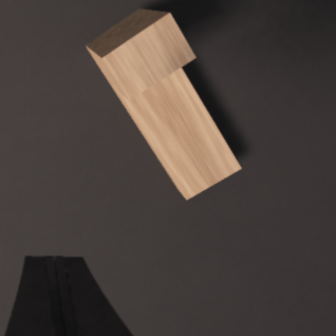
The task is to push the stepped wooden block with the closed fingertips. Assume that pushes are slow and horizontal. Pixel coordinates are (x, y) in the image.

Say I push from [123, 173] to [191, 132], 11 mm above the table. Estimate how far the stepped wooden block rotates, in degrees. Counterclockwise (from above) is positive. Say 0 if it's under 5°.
29

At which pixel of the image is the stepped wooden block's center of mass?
[155, 89]

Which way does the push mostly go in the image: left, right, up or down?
right
